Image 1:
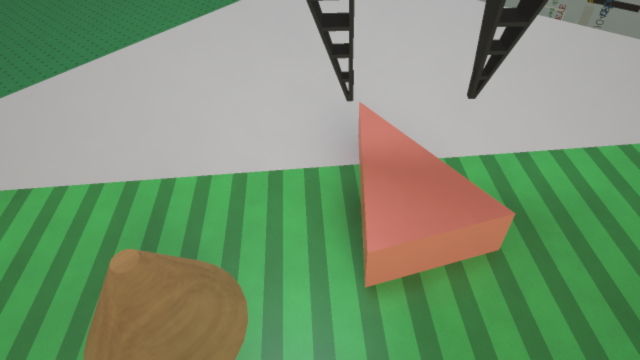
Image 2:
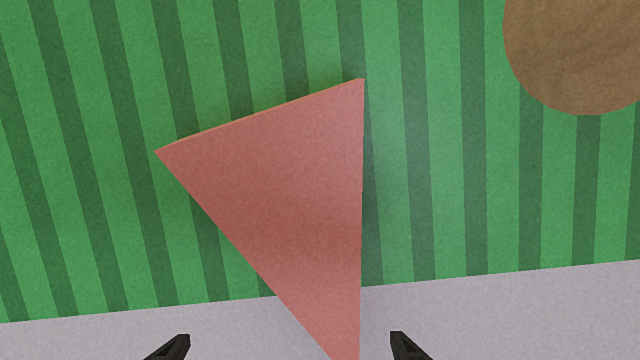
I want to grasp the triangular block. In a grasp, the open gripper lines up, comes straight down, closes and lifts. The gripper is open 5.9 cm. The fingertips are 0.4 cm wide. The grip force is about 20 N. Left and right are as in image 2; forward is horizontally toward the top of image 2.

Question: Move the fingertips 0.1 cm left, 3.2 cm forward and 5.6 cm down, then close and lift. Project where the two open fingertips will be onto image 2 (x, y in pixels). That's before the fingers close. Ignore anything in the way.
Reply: (223, 186) and (367, 184)

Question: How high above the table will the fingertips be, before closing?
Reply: 0.6 cm

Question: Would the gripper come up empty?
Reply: Yes
